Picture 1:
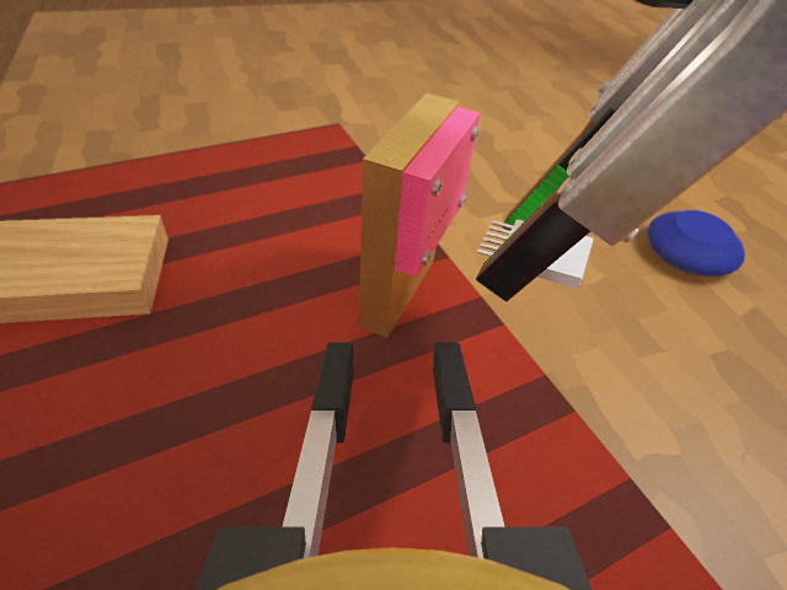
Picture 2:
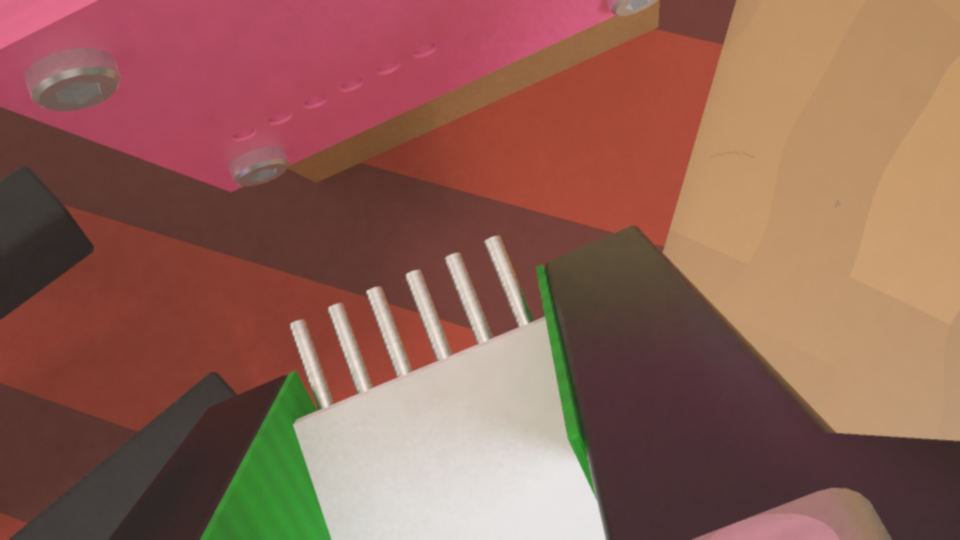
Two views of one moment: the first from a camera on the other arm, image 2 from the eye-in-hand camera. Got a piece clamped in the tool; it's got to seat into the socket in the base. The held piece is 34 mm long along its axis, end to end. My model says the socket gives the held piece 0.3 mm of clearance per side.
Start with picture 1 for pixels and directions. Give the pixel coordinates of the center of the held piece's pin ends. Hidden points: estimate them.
(485, 236)
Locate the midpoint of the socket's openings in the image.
(437, 225)
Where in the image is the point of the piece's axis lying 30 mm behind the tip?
(574, 259)
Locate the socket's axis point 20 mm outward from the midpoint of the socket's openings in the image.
(491, 242)
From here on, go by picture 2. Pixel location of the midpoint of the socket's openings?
(333, 93)
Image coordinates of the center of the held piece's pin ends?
(393, 281)
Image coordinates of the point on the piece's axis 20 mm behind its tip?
(481, 519)
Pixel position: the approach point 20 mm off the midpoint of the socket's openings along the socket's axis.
(418, 307)
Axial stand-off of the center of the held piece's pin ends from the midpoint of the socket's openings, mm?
17.5 mm
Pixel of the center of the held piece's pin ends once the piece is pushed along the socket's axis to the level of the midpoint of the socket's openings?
(317, 89)
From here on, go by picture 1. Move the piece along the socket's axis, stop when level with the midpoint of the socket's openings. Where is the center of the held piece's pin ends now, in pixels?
(437, 220)
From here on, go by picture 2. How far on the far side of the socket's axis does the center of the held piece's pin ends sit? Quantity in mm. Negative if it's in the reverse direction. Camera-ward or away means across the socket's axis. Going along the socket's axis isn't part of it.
-2.2
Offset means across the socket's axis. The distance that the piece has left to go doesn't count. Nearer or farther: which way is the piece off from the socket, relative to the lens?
Nearer
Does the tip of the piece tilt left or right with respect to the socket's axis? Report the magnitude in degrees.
right, 1°
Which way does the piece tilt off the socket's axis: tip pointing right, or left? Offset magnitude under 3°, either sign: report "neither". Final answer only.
neither
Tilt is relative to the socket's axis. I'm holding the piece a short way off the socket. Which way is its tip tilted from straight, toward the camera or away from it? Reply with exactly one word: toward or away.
away
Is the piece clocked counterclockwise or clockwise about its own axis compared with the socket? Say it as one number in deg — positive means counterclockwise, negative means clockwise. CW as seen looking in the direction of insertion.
0
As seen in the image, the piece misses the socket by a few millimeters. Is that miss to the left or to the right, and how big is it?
To the left, 1.1 mm
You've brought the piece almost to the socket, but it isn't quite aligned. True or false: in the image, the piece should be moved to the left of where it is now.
False
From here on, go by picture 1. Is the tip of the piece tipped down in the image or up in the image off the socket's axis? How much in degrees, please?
down, 3°
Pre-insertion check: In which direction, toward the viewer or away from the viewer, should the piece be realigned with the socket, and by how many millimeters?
Away from the viewer, 2.0 mm
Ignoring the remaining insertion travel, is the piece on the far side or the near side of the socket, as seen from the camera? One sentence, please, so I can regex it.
It is on the near side.
